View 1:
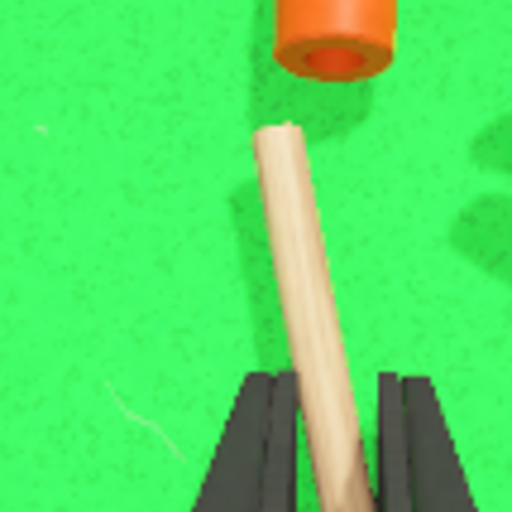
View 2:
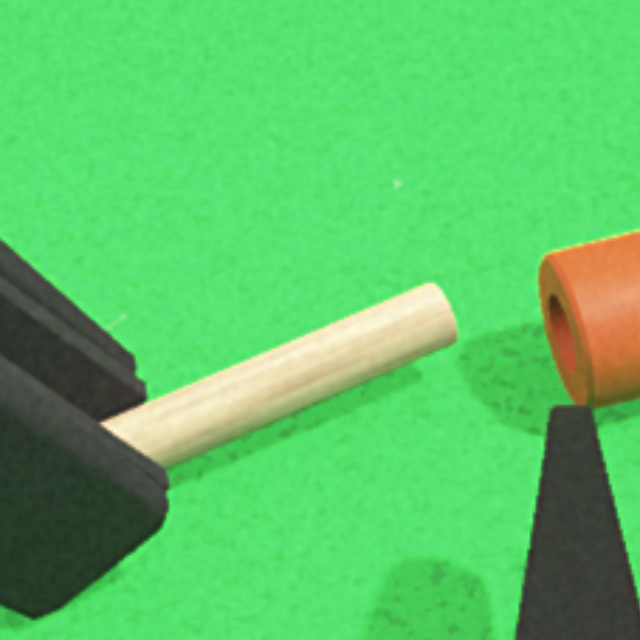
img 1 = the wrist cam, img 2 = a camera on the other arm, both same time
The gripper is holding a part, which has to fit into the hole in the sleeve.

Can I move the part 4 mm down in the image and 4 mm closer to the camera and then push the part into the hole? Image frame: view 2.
No. Tilt the part's rear end 9.1° up in the image and 7.8° farther from the camera, pivoting on its tip. Then make that move, and slide it straight in.

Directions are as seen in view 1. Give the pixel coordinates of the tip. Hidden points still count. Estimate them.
(276, 134)

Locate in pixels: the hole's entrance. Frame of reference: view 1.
(334, 60)

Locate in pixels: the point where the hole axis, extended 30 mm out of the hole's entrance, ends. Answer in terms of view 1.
(328, 364)

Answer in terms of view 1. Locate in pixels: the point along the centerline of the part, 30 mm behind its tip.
(334, 442)

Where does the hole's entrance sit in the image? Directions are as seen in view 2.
(562, 333)

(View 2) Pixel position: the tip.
(442, 313)

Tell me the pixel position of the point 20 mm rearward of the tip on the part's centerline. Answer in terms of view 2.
(202, 417)

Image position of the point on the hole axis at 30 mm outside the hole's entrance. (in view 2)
(168, 432)

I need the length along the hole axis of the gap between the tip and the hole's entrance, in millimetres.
8 mm

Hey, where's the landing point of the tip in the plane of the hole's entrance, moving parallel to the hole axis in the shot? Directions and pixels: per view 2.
(538, 289)

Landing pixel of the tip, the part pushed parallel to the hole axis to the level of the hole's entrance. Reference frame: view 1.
(279, 60)

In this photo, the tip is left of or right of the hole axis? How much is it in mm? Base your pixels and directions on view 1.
left, 5 mm

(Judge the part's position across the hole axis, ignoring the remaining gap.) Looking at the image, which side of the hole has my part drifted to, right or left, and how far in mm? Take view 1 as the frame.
Left, 5 mm
